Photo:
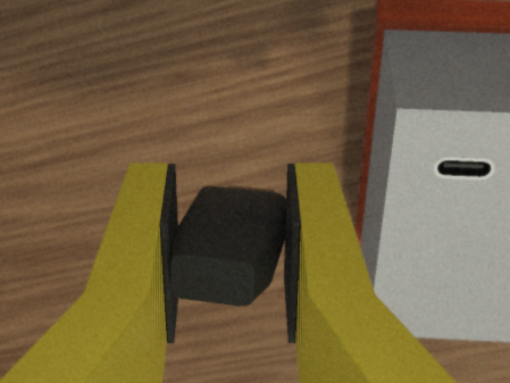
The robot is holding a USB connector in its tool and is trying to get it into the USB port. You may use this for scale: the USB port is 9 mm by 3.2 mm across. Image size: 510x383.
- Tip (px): (251, 194)
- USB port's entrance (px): (464, 168)
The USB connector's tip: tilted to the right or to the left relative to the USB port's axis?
Right
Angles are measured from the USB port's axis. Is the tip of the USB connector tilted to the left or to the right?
The tip is tilted to the right.
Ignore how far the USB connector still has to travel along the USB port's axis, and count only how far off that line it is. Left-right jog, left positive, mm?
-34.1 mm
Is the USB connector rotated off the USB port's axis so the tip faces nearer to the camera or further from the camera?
Further
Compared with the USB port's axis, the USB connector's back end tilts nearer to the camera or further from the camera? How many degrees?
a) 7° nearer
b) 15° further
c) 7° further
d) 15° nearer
d
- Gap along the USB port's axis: 16.1 mm
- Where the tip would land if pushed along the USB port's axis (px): (256, 136)
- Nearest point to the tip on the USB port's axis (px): (479, 228)
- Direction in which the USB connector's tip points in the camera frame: [0.18, -0.36, 0.91]
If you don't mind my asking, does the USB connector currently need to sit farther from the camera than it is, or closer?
farther
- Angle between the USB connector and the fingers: 15°
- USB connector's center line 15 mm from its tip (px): (232, 236)
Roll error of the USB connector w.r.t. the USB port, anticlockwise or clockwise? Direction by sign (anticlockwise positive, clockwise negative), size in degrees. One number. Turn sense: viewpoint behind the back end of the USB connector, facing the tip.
0
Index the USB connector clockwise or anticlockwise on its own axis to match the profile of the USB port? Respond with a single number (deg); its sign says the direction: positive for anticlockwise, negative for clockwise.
0
